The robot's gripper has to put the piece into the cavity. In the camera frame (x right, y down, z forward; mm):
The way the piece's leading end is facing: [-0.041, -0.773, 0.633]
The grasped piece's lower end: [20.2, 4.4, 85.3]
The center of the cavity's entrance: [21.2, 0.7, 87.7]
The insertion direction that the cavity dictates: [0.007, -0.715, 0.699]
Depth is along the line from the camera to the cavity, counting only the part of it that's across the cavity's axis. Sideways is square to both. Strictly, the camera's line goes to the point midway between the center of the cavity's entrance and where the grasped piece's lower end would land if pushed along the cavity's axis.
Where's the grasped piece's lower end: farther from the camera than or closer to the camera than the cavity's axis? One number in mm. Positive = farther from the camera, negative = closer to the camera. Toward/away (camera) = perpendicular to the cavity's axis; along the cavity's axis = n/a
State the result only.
0.5

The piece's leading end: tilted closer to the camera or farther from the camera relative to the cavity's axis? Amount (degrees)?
closer, 6 degrees

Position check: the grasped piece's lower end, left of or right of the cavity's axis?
left

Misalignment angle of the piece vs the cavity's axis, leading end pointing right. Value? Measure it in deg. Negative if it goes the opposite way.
-1
